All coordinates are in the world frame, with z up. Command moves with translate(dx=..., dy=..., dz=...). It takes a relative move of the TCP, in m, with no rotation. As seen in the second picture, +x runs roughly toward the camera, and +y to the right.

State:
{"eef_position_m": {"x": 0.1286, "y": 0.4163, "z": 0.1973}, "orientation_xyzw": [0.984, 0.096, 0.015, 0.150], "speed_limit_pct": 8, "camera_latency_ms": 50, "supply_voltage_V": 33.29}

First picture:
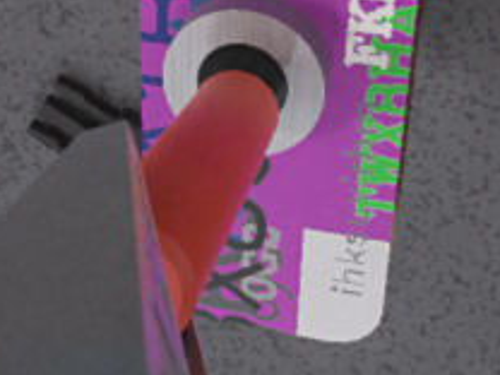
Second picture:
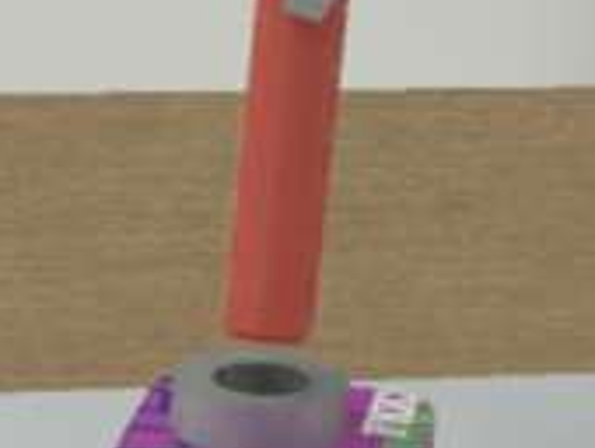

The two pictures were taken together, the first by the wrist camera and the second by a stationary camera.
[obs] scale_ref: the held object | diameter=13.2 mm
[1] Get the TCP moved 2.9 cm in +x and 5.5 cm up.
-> translate(dx=0.0290, dy=0.0000, dz=0.0550)
